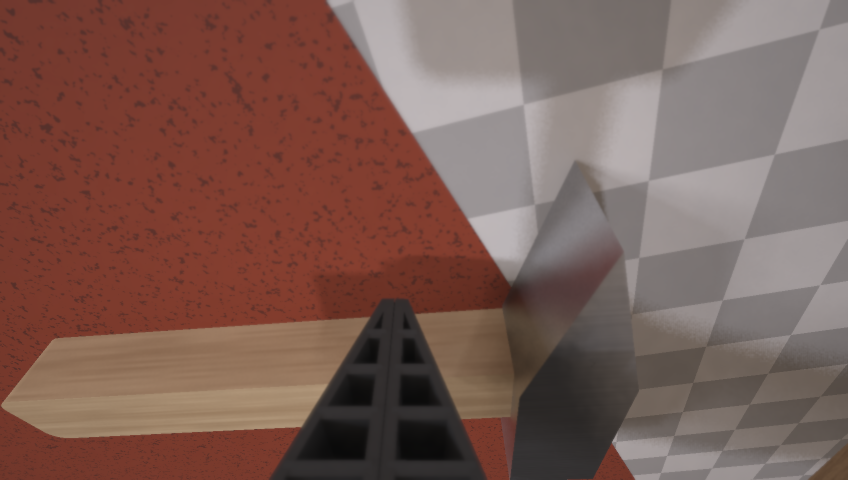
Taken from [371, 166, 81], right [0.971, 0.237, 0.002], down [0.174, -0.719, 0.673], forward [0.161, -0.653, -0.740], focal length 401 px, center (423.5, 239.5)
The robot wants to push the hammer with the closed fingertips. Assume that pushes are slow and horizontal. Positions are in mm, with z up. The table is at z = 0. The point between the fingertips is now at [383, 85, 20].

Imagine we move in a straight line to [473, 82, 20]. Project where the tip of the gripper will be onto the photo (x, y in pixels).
[697, 367]

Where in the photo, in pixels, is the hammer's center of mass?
[531, 377]

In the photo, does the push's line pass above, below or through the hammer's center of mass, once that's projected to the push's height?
Above it

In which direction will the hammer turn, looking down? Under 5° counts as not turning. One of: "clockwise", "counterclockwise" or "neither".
clockwise

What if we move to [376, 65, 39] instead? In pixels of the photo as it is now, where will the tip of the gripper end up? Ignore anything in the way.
[346, 424]

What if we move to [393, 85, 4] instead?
[433, 276]

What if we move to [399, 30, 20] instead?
[410, 416]

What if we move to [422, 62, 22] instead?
[507, 388]

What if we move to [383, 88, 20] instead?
[398, 308]

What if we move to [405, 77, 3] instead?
[465, 297]
